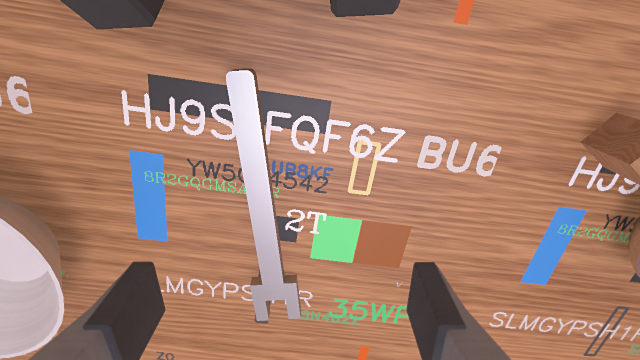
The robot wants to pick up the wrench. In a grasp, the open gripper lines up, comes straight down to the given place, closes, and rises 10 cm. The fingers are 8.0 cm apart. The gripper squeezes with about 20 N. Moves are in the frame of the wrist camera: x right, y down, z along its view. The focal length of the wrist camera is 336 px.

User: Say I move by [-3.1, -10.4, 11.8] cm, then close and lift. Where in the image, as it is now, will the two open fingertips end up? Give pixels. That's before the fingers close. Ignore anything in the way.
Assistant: [197, 76] and [316, 76]

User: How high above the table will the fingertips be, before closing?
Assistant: 0.7 cm

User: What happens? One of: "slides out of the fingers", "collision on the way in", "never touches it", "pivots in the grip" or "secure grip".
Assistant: pivots in the grip
